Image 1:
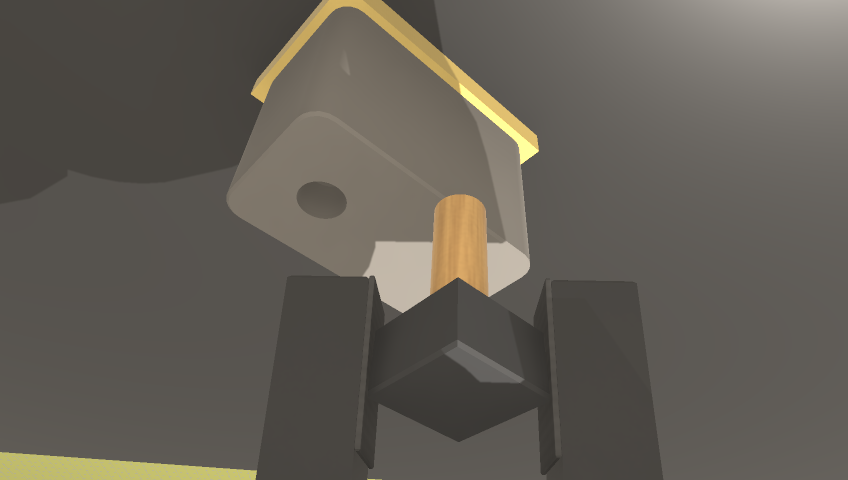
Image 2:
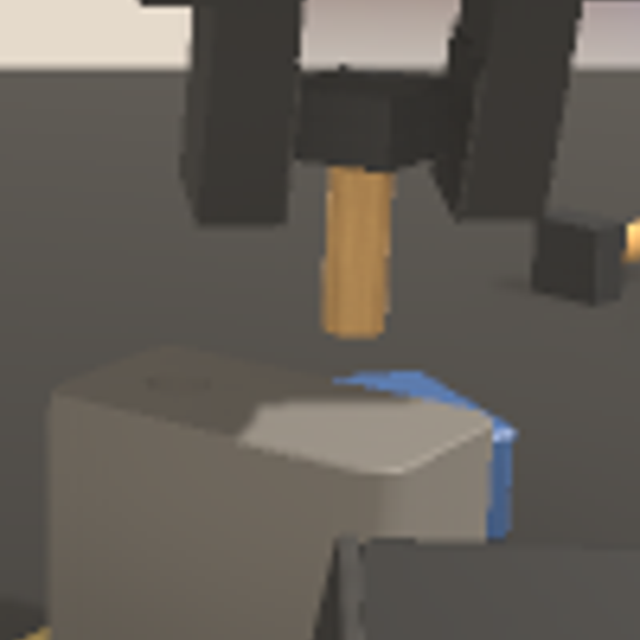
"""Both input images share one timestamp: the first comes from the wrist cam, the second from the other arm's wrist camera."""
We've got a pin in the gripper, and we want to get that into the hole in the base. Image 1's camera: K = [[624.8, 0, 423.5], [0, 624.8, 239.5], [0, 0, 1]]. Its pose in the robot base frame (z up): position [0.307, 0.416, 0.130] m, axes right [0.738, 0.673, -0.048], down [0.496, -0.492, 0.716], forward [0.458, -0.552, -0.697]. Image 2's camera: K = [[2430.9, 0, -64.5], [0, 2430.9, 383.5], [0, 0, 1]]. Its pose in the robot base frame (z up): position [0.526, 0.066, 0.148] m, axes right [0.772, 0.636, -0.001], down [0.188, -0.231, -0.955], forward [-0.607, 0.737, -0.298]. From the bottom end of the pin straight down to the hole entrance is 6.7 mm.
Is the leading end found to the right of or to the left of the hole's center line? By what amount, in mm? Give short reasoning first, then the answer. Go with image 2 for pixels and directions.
Leading end at x=353, y=328, hole at x=178, y=384
Gap along the axis ≈ 6.7 mm
Pushed straight in, it lands at x=350, y=372
Its miss has a component of 171.9 px right
Scale that way ≈ 7.05 px/mm
Offset = 171.9 / 7.05 = 24.4 mm
=> right, 24.4 mm

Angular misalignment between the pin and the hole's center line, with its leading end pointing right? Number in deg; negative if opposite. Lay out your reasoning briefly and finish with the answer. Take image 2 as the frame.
Leading end at x=353, y=328
30 mm back along its center line: x=363, y=121
If it were straight, that would be at x=363, y=121
The difference has a component of 0.0 px left
At about 7.26 px/mm, that's 0.0 / 7.26 = 0.0 mm
Its rear end leans asin(0.0 / 30) = 0° that way
=> 0

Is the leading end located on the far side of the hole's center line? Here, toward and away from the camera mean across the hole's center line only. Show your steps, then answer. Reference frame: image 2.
Image 2: leading end at x=353, y=328, hole at x=178, y=384
Image 1: leading end at x=460, y=213, hole at x=321, y=200
Let g be the gap along the axis, d the offset away from image 2's camera, and s the offset to the right in image 2
s ≈ 24.4 mm
In image 2 it looks 8.8 mm out along the axis: 0.95 g + 0.3 d - 0.01 s = 8.8
In image 1 it looks -3.5 mm out along the axis: 0.69 g - 0.72 d - 0.07 s = -3.5
Solving: g = 6.7 mm, d = 8.9 mm
=> yes
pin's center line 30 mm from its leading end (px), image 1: x=458, y=361
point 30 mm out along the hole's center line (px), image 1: x=289, y=332
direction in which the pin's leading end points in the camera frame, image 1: [0.05, -0.72, 0.70]
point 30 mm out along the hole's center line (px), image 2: x=184, y=177
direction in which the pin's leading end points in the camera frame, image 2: [0.00, 0.95, 0.30]
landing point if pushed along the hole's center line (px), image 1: x=460, y=188
